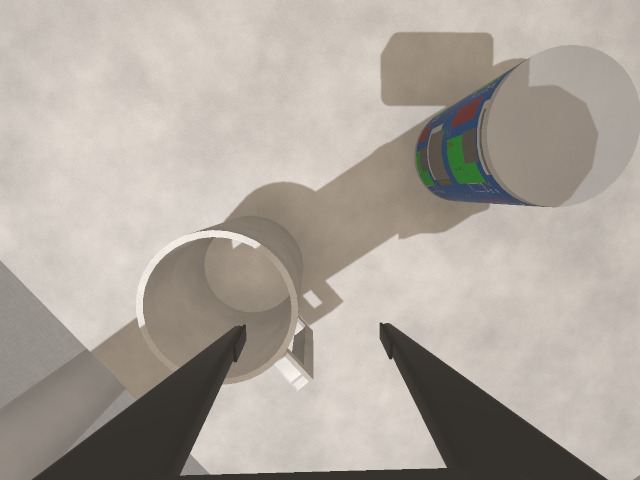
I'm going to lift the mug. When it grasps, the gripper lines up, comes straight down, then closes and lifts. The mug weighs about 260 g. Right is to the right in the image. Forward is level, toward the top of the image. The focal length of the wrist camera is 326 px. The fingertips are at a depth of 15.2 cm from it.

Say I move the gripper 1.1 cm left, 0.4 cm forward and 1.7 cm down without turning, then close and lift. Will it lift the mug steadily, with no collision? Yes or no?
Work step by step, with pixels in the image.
Open fingertips: (230, 310) and (351, 308)
Their height above the table: 10.6 cm
Way in: clear.
Between the pads: nothing. They close 0.3 cm short of it.
Answer: No
